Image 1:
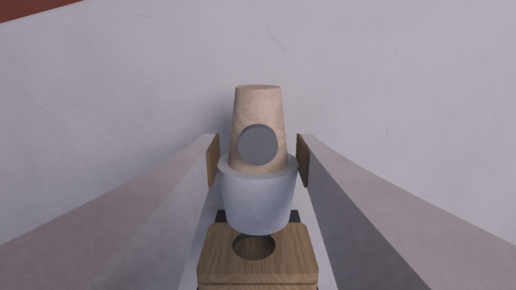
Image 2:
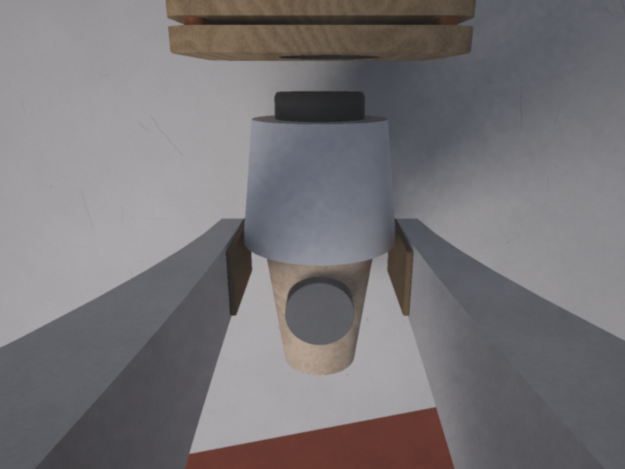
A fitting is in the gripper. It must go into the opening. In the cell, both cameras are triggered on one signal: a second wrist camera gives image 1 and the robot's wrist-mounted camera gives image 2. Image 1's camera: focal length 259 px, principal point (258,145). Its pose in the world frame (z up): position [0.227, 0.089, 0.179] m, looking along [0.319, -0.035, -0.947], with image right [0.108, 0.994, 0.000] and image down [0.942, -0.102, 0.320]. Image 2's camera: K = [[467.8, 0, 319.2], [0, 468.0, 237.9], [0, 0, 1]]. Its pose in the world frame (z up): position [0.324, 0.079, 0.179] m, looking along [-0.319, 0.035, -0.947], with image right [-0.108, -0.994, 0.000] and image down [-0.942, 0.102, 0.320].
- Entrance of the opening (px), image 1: (253,244)
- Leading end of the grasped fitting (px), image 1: (258,225)
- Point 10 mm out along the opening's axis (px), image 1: (253,230)
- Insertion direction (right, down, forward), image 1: [0.00, 0.95, 0.32]
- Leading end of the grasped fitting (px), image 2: (319,91)
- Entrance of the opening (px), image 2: (329,57)
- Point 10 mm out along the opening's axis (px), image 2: (329,99)
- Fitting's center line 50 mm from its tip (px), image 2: (319,265)
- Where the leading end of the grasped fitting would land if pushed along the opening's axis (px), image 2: (319,58)
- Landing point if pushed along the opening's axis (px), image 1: (258,236)

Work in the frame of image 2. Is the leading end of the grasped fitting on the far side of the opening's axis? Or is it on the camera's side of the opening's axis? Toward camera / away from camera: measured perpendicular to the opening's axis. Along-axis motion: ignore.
Far side
